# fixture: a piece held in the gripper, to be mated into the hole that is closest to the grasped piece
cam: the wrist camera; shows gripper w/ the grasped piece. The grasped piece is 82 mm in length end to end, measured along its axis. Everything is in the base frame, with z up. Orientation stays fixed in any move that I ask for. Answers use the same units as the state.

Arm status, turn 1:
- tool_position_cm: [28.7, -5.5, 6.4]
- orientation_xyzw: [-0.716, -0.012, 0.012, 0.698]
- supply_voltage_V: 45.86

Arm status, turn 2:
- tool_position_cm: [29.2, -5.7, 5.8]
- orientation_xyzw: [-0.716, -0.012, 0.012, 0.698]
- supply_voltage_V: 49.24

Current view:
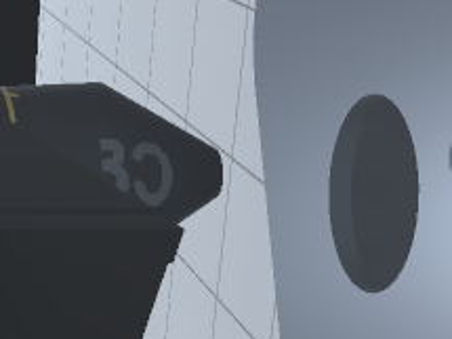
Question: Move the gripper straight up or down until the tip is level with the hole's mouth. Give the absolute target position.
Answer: [29.2, -5.7, 4.4]
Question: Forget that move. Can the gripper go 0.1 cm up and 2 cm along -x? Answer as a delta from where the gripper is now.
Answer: [-2.0, 0.0, 0.1]
